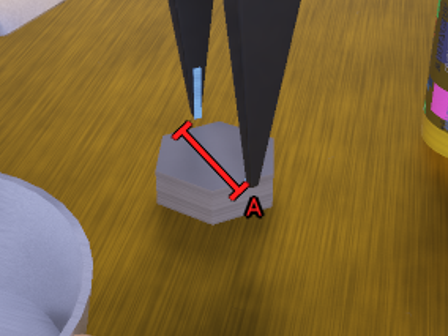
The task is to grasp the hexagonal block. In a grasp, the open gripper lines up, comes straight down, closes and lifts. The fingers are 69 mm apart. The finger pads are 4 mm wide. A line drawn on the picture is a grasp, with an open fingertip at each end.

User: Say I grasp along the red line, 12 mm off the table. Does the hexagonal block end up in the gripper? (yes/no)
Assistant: no
